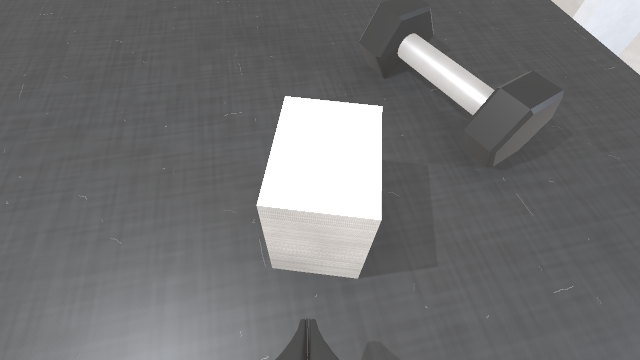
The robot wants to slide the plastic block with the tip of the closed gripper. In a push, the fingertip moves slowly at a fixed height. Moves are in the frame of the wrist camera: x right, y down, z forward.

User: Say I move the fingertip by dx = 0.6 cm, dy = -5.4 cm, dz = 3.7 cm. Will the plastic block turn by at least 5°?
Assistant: No

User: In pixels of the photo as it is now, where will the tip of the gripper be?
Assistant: (322, 200)

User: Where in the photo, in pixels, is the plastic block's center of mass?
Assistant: (323, 192)

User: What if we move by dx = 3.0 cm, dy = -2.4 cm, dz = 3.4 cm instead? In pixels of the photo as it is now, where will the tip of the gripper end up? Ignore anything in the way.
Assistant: (368, 258)

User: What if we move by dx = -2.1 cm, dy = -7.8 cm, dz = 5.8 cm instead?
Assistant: (276, 157)

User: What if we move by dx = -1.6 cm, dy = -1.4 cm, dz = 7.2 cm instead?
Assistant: (287, 259)
